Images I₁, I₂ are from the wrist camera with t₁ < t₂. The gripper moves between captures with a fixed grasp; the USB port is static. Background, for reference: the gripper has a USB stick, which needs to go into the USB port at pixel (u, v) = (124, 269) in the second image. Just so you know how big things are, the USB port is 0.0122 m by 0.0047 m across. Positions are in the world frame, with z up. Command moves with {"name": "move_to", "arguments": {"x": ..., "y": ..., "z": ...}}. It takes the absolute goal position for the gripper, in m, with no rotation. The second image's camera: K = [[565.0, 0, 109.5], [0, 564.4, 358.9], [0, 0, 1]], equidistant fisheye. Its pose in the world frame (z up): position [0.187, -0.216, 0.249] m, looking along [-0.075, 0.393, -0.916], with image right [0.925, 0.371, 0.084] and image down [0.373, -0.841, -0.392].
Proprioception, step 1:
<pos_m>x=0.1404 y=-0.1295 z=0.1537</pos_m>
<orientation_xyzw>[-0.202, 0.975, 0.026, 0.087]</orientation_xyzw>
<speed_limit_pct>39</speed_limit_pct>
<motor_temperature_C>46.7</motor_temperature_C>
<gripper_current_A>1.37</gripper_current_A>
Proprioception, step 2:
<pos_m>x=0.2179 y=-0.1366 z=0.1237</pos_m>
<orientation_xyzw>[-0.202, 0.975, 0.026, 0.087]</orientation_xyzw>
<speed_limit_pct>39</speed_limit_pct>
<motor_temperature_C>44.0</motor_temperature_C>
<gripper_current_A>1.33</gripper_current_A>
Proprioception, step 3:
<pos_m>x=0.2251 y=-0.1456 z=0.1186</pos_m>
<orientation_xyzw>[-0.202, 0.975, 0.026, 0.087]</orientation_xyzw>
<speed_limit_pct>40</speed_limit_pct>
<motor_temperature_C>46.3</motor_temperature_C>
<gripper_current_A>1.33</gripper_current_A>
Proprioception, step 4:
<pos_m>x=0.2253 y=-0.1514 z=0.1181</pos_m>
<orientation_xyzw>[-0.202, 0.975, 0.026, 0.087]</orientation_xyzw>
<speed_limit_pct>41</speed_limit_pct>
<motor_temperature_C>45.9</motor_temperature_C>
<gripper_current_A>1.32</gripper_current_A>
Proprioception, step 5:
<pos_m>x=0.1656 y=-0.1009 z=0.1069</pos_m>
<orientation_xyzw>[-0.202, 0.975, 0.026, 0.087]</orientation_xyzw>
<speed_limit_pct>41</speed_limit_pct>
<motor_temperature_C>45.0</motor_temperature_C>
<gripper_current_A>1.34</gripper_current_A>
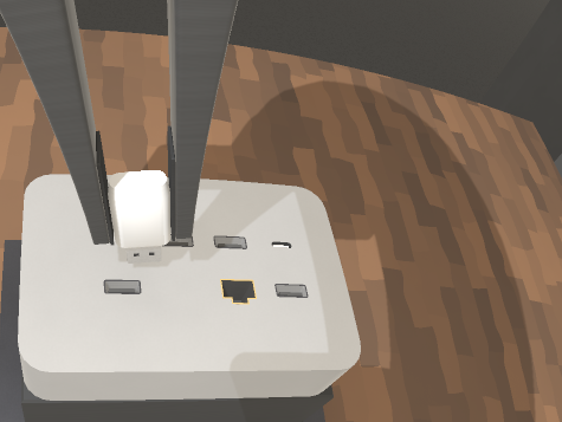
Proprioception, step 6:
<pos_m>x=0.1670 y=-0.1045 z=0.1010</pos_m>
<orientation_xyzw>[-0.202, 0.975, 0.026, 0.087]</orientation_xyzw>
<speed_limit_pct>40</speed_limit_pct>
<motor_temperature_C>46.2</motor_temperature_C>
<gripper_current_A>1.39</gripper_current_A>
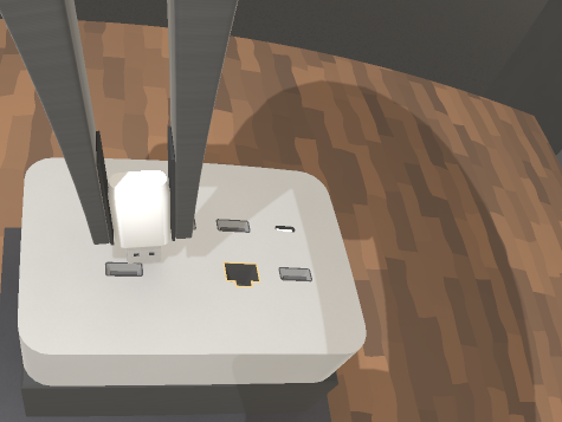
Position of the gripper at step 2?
x=0.2179 y=-0.1366 z=0.1237
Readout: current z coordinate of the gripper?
0.1010 m
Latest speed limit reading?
40%
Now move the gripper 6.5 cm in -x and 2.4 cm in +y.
{"name": "move_to", "arguments": {"x": 0.1020, "y": -0.0805, "z": 0.1010}}
